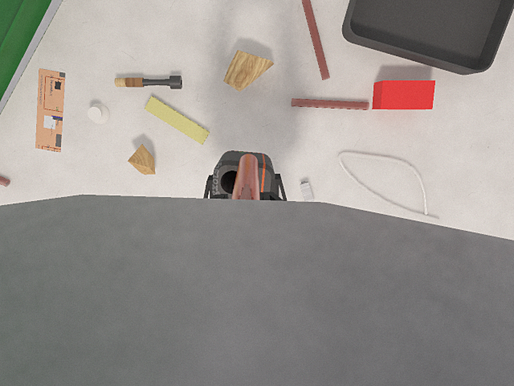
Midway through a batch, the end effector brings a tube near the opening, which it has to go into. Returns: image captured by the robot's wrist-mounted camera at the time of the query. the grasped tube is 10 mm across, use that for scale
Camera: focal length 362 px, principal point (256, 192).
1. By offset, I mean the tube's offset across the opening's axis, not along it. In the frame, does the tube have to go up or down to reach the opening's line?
It has to go down in the frame.
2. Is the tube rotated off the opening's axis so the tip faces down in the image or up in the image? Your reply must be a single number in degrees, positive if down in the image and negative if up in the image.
-2
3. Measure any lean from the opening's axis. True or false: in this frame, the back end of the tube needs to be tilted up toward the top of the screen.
True
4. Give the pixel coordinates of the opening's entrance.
(232, 182)
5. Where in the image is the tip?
(248, 163)
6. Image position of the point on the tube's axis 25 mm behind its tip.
(247, 173)
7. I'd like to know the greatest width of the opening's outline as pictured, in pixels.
24
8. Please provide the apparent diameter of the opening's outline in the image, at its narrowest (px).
23
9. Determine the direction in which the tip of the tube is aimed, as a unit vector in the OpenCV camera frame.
[-0.01, -0.27, 0.96]
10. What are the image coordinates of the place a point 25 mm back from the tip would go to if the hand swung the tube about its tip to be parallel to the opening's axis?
(247, 172)
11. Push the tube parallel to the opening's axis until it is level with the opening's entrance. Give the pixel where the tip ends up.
(248, 162)
